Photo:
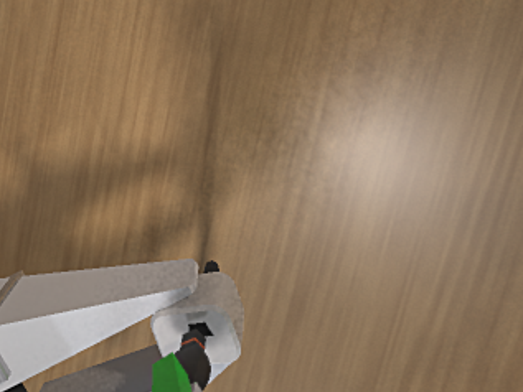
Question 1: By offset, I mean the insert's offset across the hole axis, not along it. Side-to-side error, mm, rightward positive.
-1 mm

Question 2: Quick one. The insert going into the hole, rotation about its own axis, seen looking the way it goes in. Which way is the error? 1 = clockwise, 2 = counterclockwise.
2
